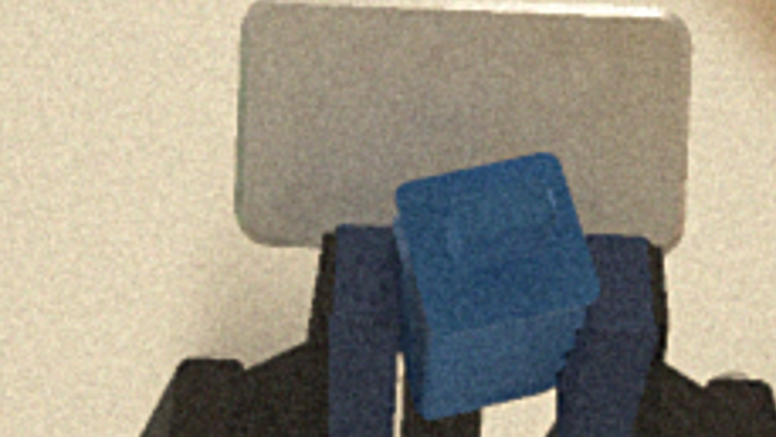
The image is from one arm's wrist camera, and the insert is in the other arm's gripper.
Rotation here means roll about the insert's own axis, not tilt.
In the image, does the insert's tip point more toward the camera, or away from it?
toward

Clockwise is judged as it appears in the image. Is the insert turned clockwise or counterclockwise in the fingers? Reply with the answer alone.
counterclockwise

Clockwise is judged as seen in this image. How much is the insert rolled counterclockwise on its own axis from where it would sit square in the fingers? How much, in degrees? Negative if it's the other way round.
15.9

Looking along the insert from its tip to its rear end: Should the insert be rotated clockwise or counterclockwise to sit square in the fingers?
clockwise
